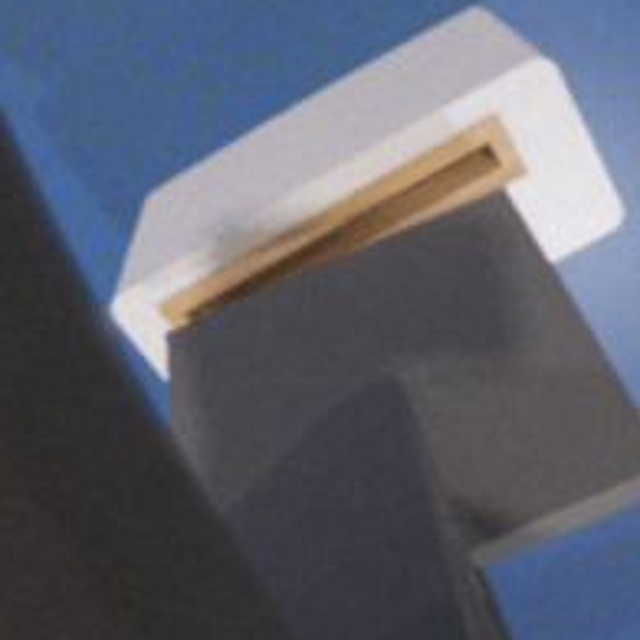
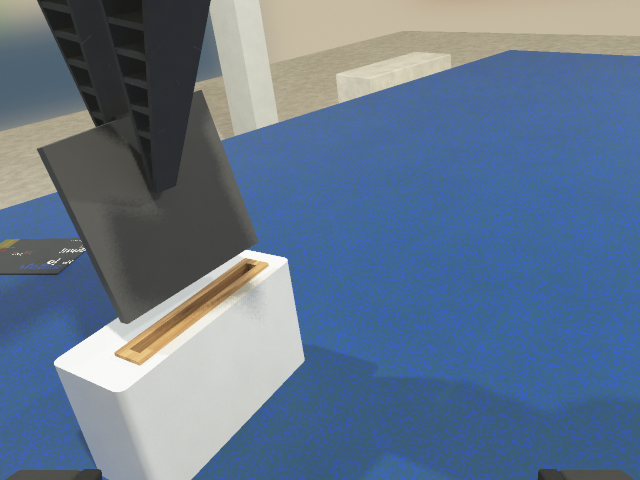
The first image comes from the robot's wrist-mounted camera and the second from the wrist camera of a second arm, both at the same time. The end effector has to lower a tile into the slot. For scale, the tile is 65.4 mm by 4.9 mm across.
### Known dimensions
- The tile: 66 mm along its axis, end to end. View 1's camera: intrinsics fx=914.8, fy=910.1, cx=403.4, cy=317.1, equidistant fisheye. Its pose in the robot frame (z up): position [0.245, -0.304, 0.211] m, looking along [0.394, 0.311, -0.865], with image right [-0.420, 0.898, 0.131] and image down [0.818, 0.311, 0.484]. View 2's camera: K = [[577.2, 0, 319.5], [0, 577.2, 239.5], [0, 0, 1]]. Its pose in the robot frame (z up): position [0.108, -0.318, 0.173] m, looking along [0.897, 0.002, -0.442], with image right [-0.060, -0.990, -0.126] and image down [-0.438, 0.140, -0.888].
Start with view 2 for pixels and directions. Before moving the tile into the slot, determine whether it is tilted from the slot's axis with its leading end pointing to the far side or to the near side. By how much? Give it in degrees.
near side, 10°
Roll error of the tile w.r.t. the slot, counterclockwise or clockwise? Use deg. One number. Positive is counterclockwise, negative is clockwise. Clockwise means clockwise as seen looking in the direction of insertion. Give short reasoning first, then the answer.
Across its leading end, its midline runs from (124, 323) to (255, 241)
Matched to the slot, that would run from (130, 324) to (248, 242)
So it's rolled about 7° clockwise
Answer: -7
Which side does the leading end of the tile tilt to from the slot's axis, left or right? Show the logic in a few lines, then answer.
Leading end at (195, 279)
50 mm back along its center line: (144, 157)
If it were straight, that would be at (164, 156)
The difference has a component of 19.9 px left
At about 2.89 px/mm, that's 19.9 / 2.89 = 6.9 mm
Its rear end leans asin(6.9 / 50) = 8° that way, so its leading end points right
Answer: right
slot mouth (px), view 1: (338, 241)
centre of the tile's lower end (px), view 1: (335, 268)
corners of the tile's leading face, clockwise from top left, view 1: (164, 331), (504, 185), (511, 206), (177, 349)
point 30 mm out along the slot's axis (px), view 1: (352, 319)
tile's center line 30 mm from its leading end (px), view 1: (371, 385)
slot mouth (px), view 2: (198, 303)
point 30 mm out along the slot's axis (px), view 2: (181, 235)
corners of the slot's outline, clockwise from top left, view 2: (129, 349), (246, 263), (256, 265), (139, 353)
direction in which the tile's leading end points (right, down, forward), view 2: [0.30, 0.90, 0.32]
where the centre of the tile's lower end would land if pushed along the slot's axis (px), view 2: (201, 301)
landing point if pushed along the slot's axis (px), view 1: (332, 244)
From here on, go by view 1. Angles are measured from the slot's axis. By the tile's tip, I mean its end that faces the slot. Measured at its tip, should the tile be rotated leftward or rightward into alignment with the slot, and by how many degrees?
Rightward, 5°
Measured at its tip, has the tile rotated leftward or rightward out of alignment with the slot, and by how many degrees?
Leftward, 5°
